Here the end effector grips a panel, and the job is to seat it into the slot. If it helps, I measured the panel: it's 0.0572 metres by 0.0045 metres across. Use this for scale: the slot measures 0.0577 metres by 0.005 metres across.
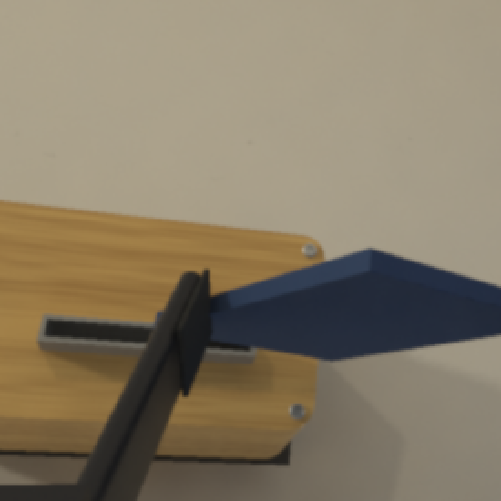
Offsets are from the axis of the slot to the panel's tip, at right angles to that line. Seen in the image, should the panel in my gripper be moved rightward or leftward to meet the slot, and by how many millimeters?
Leftward, 26.9 mm
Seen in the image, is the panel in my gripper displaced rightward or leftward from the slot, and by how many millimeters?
Rightward, 26.9 mm
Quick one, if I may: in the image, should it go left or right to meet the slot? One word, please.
left
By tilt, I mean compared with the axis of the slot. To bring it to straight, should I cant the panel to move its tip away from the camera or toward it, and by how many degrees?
Tip toward the camera, 5°
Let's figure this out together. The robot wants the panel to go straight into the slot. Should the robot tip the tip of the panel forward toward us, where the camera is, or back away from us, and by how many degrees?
Forward toward us, 5 degrees.
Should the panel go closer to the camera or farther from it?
Farther
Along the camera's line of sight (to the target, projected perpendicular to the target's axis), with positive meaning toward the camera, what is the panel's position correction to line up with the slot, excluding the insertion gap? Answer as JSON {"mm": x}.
{"mm": -1.1}
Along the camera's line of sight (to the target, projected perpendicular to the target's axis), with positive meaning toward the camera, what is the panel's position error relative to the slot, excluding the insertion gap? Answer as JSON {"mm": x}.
{"mm": 1.1}
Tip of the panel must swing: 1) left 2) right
2
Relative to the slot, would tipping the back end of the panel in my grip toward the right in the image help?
No
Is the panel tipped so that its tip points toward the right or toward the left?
Its tip points toward the left.
